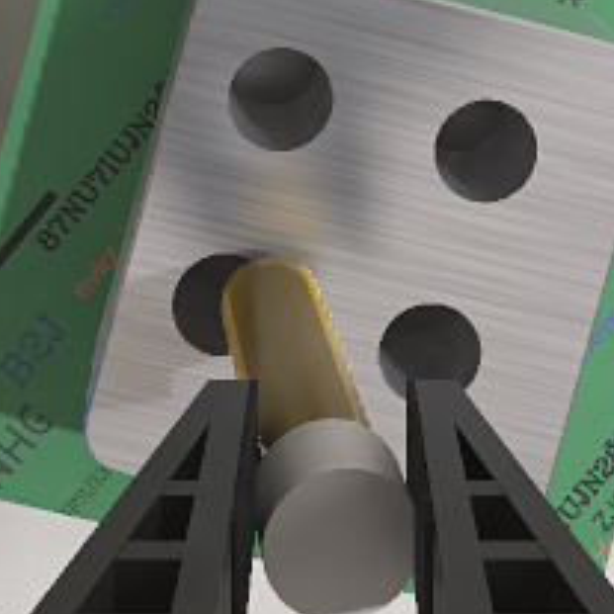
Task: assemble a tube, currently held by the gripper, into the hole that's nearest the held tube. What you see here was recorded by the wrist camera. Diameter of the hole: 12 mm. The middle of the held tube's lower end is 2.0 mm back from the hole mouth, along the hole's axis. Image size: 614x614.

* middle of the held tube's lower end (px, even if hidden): (270, 300)
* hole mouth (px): (224, 305)
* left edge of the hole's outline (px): (172, 309)
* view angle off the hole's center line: 19.7°
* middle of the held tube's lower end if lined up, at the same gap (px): (224, 311)
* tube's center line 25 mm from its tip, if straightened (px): (280, 389)
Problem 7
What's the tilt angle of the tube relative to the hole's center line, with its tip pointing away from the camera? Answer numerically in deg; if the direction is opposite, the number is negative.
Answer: -3.5
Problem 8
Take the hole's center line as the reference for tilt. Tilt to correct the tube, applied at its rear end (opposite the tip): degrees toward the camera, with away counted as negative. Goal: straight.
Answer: 3.5°
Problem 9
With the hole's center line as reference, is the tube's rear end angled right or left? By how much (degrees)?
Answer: 4.4° right
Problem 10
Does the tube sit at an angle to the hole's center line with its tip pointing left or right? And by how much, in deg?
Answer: 4.4° left
